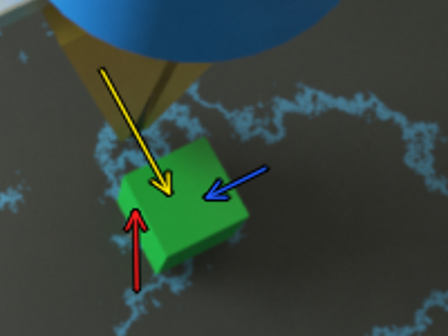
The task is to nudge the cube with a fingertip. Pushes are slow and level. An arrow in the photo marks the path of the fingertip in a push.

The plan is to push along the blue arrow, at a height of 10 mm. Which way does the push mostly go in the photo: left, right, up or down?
left

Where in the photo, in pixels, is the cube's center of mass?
(179, 207)

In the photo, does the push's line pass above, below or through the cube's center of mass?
Through it

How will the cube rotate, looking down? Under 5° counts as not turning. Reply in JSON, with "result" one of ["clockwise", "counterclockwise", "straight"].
{"result": "straight"}
